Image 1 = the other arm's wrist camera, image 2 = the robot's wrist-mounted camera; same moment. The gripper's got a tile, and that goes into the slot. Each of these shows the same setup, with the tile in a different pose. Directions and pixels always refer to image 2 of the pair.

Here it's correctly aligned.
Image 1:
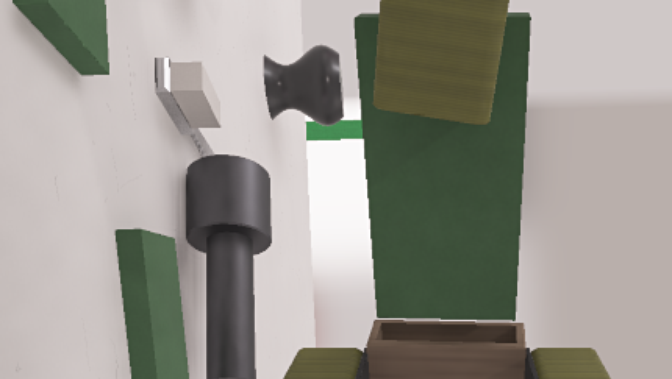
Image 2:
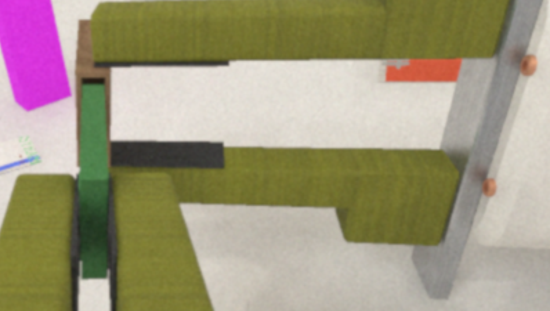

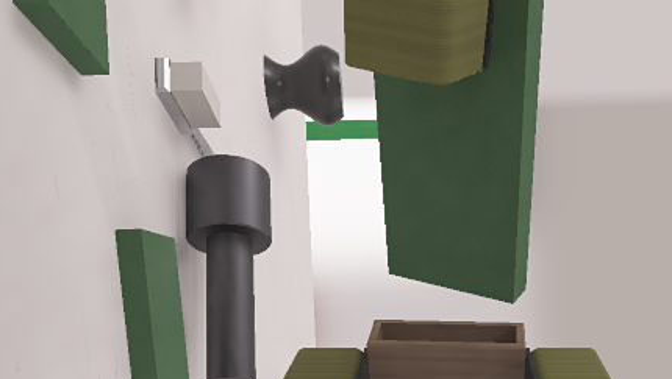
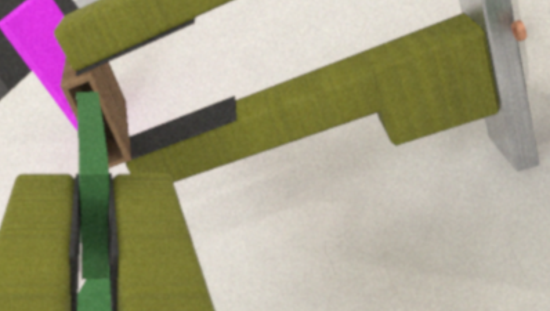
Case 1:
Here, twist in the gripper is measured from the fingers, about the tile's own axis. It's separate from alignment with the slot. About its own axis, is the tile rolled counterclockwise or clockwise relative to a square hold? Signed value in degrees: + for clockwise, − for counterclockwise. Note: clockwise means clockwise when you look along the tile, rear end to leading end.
0

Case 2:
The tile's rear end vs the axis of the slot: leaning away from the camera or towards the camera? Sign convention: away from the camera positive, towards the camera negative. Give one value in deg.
-1

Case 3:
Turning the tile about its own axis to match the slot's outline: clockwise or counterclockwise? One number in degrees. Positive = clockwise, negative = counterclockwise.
-24
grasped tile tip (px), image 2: (88, 136)
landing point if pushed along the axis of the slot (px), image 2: (88, 122)
